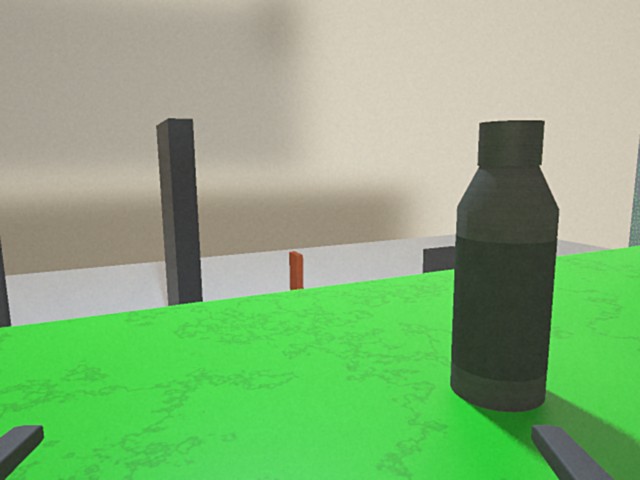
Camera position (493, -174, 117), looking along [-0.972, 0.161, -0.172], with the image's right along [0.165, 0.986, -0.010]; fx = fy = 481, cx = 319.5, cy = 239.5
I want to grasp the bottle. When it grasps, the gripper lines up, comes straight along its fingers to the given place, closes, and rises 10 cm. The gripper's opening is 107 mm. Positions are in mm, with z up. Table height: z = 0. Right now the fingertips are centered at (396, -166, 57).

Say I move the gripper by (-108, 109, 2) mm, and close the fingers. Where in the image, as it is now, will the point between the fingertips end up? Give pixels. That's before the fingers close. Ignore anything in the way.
(493, 276)

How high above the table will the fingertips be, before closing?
59 mm

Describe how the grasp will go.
It's held firmly, and lifts cleanly.
